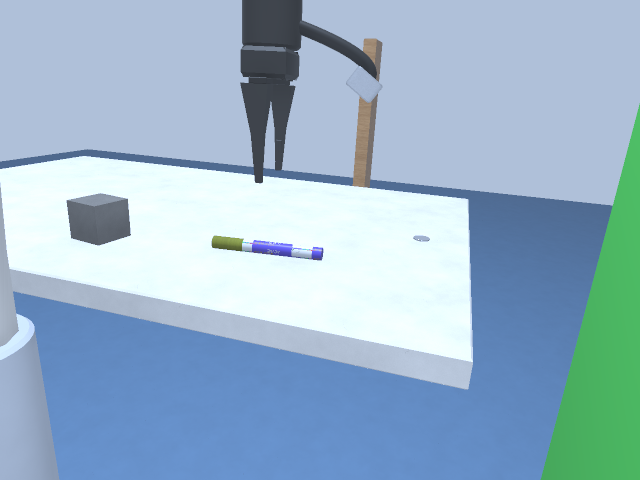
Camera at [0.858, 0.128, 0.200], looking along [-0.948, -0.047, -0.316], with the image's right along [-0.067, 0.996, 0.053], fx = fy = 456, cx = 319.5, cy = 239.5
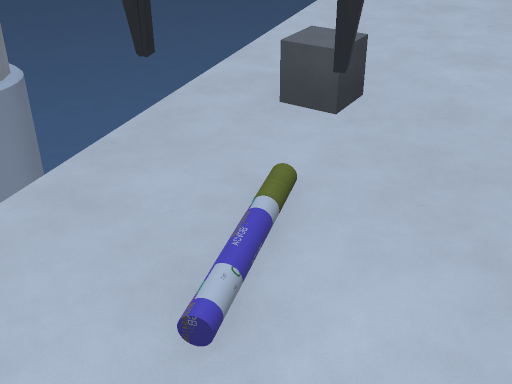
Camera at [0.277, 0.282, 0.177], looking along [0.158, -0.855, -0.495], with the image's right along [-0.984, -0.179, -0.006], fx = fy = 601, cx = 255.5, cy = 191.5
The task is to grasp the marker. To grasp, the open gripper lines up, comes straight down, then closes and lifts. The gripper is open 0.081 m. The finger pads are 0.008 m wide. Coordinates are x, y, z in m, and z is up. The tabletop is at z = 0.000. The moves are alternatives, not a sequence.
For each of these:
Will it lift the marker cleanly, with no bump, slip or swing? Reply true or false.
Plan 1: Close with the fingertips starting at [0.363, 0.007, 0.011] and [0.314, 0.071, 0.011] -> false
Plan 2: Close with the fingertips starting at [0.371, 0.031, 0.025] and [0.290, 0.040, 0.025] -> false
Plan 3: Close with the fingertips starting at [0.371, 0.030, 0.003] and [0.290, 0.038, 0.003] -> true
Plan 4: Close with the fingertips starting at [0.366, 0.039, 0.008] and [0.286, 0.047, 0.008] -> true
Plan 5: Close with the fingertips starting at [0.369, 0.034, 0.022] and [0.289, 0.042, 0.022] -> false
